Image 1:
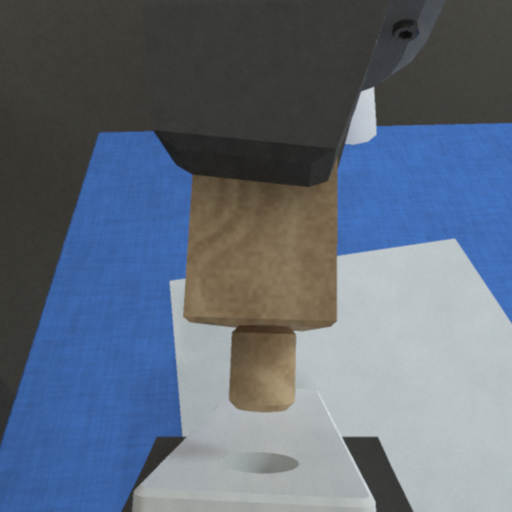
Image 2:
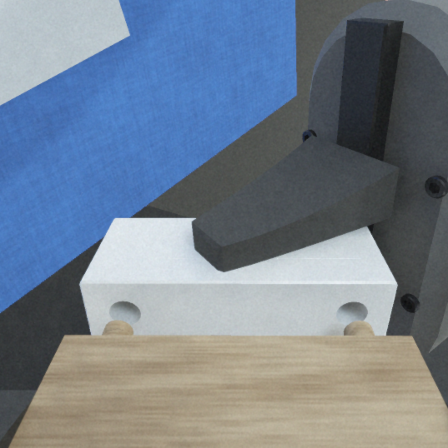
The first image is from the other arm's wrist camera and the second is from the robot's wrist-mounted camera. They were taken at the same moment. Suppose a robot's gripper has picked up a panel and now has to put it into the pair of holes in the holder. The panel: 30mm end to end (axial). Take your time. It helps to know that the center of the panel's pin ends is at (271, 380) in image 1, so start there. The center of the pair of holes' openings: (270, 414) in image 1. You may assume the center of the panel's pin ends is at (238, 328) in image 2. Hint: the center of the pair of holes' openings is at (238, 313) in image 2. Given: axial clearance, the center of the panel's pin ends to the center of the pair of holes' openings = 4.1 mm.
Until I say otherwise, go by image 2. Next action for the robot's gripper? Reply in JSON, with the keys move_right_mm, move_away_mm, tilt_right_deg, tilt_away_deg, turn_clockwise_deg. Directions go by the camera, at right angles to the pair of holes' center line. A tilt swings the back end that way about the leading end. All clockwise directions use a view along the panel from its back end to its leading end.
{"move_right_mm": 0.0, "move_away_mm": 0.0, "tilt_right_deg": 0, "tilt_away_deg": 0, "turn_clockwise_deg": 0}
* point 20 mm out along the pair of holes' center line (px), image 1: (274, 259)
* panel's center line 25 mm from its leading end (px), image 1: (276, 194)
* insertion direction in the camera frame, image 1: [-0.03, 0.98, -0.20]
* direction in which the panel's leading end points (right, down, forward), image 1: [-0.03, 0.98, -0.20]
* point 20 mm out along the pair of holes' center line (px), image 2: (238, 403)
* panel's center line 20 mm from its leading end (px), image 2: (238, 428)
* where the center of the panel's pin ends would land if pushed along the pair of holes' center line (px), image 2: (238, 313)
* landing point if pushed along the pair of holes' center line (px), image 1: (270, 414)
